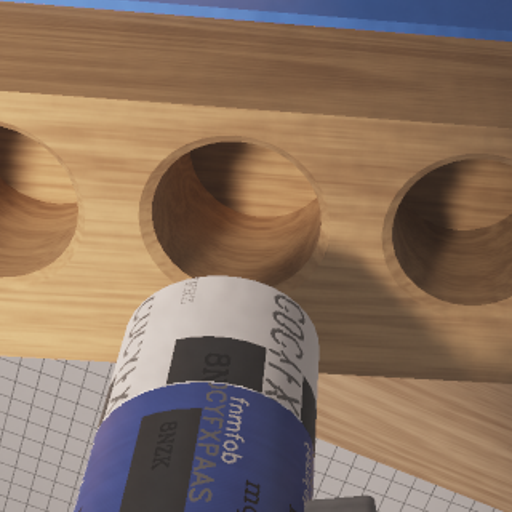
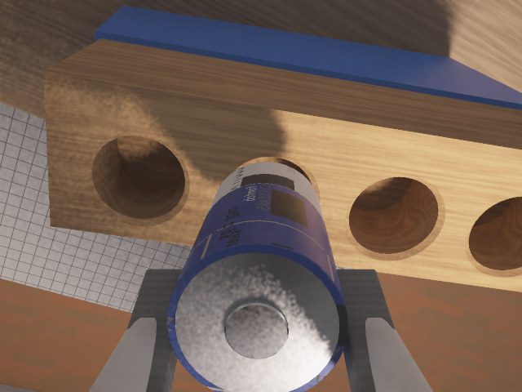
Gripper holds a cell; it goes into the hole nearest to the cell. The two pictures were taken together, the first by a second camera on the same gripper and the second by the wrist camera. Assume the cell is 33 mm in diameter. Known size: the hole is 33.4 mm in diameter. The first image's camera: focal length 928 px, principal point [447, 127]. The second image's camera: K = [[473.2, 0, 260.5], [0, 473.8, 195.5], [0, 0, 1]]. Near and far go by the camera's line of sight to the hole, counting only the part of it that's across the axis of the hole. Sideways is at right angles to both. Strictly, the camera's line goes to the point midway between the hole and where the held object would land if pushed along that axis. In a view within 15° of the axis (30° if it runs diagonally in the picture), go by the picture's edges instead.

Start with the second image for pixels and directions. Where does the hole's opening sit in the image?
[268, 201]

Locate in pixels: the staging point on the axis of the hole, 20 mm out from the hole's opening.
[269, 230]

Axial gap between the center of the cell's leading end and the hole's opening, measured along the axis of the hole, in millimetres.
27.3 mm

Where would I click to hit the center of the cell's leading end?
[266, 214]

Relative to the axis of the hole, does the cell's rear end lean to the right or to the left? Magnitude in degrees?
2 deg left

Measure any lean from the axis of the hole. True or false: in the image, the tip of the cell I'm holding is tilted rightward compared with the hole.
True

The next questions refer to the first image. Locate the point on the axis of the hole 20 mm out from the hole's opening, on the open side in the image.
[215, 275]

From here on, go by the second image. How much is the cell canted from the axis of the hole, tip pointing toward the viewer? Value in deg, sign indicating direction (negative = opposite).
-10

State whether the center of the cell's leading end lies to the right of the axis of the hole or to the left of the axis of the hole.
left

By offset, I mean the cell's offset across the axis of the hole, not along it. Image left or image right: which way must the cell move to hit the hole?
Image right

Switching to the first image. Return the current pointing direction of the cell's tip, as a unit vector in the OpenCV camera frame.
[-0.09, -0.52, 0.85]

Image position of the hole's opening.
[235, 223]

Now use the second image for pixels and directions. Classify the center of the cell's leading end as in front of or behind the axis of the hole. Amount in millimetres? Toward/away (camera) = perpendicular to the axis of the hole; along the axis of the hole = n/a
10.2 mm in front

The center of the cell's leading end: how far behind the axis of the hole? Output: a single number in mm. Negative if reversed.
-10.2

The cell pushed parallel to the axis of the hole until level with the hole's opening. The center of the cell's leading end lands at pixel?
[265, 175]

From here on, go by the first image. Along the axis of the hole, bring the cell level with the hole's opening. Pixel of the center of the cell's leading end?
[249, 268]

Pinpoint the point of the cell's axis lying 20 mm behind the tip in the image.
[208, 440]

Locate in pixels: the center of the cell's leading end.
[223, 347]

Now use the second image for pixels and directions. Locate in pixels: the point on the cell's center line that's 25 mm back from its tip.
[263, 247]

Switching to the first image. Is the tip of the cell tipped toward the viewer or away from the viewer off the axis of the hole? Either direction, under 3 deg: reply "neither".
toward
